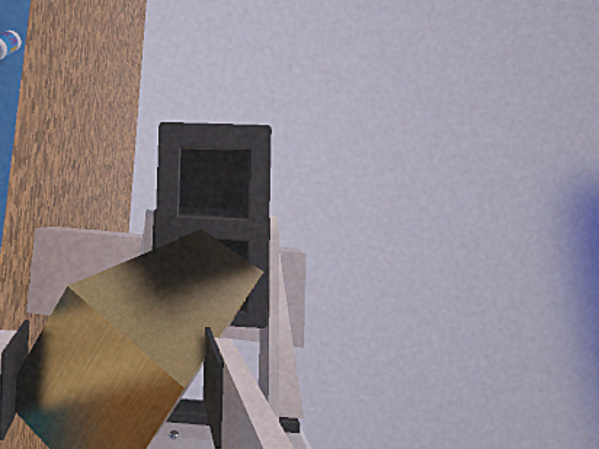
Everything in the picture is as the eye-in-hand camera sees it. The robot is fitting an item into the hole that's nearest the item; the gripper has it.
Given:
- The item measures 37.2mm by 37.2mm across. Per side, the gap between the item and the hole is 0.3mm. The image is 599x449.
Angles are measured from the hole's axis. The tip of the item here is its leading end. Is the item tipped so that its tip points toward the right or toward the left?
Its tip points toward the right.

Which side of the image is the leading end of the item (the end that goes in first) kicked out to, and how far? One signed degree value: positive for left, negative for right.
-17°

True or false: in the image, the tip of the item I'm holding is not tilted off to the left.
True

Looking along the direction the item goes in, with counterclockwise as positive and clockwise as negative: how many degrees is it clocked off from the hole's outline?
-29°

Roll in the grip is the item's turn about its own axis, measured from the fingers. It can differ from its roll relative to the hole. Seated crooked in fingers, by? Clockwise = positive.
+30°

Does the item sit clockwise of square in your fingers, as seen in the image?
Yes

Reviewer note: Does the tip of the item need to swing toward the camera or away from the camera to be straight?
The tip needs to swing 8° toward the camera.

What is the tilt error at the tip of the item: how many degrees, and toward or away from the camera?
8° away from the camera

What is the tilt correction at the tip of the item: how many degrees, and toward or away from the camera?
8° toward the camera
